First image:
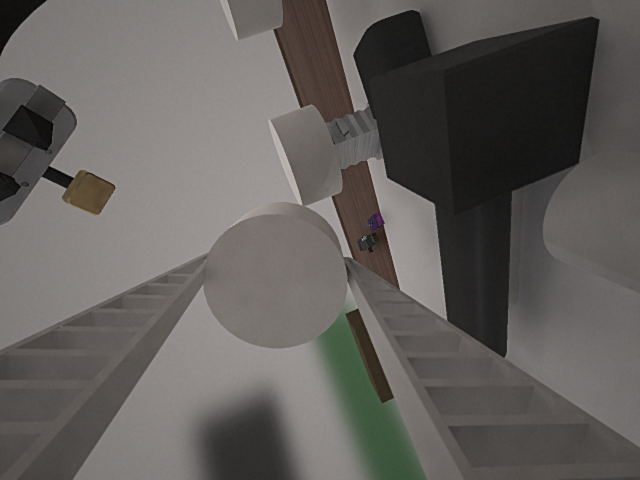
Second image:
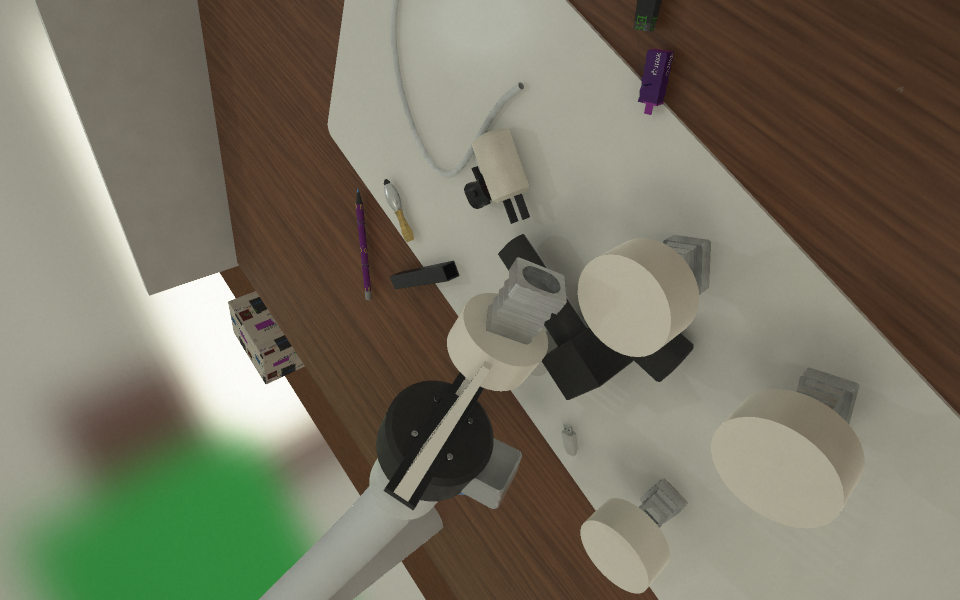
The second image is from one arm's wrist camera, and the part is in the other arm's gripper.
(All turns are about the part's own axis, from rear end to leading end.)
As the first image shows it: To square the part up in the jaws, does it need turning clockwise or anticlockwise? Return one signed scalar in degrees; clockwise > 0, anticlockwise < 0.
-21
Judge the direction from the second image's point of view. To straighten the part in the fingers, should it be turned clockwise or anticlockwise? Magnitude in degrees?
Clockwise, 21°
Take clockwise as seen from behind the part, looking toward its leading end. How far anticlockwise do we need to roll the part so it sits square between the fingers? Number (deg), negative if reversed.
+21
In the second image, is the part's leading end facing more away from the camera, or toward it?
Toward
